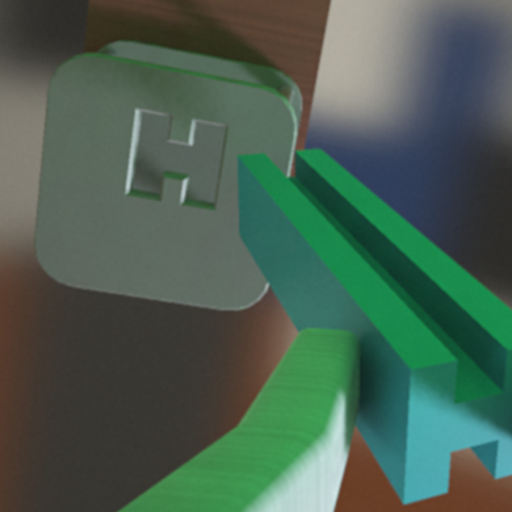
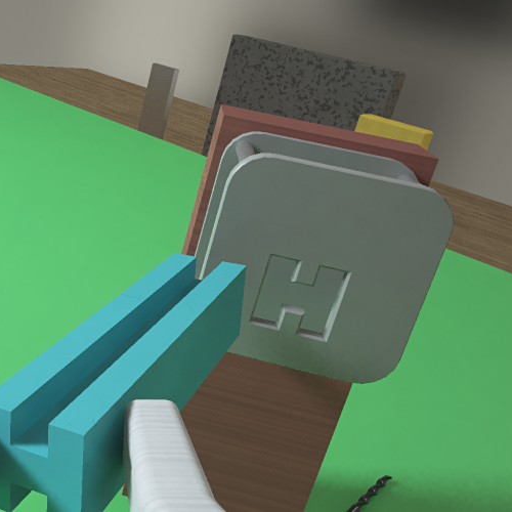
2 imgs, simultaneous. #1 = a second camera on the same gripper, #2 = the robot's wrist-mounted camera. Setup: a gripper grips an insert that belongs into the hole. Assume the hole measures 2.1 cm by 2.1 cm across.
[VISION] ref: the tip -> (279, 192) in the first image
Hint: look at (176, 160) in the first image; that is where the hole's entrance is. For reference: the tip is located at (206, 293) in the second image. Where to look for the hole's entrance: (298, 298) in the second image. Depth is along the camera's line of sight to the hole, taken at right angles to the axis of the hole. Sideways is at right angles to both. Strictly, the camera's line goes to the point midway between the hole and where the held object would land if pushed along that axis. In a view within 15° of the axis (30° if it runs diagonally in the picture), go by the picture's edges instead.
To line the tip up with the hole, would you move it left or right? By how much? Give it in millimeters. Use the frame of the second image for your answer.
right, 24.0 mm
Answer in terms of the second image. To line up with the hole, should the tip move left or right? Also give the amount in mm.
right, 24.0 mm
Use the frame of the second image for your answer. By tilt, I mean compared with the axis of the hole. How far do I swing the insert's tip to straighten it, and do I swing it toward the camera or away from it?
8°, toward the camera
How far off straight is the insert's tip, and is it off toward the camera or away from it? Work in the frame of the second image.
8°, away from the camera
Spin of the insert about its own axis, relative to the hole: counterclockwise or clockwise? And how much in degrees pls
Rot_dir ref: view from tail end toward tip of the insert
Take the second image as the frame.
counterclockwise, 10°
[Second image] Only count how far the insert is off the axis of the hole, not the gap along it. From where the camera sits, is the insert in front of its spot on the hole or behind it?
in front
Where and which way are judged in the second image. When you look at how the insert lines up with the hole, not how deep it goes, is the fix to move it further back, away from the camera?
Yes
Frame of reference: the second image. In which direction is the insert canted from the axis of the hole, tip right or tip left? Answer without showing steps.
right
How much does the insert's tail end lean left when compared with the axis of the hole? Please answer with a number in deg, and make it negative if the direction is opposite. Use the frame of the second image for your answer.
18
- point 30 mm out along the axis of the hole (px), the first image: (148, 196)
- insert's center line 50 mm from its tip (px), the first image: (354, 278)
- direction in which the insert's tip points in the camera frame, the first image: [-0.40, -0.30, 0.87]
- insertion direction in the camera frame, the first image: [-0.07, -0.28, 0.96]
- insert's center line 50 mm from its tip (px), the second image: (135, 364)
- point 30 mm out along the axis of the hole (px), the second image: (315, 347)
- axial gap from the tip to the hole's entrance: 11.8 mm
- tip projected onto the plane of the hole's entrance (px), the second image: (205, 277)
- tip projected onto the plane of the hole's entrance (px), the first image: (283, 178)
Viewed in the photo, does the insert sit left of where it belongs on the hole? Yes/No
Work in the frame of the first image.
No
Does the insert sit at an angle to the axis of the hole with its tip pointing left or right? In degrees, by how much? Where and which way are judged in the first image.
left, 18°
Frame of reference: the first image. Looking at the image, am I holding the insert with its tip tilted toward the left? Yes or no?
Yes
